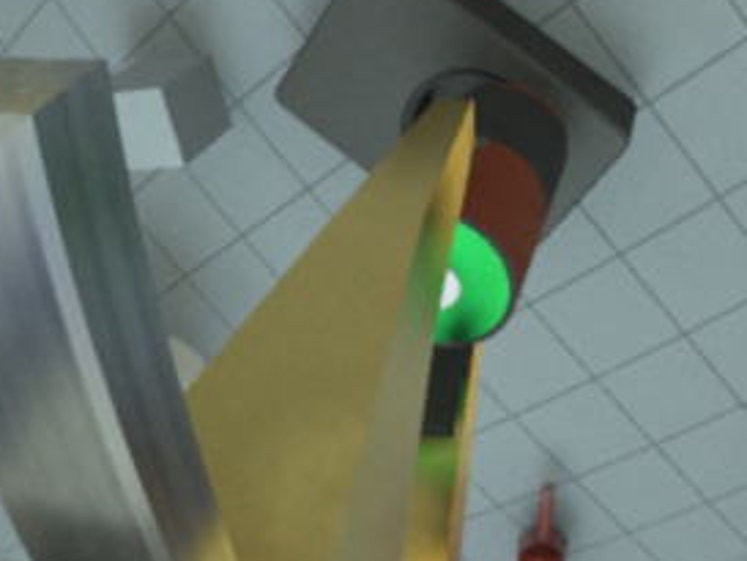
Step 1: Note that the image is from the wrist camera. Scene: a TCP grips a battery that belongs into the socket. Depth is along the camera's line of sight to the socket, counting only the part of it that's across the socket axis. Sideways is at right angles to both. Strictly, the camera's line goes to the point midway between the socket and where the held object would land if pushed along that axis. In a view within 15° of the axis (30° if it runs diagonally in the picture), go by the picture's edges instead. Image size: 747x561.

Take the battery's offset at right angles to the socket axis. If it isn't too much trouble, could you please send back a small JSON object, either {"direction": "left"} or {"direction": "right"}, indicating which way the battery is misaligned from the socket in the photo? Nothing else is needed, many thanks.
{"direction": "right"}

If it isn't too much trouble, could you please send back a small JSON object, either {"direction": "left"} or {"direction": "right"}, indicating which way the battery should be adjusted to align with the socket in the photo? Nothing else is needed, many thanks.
{"direction": "left"}

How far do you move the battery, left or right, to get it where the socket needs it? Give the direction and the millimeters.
6 mm left
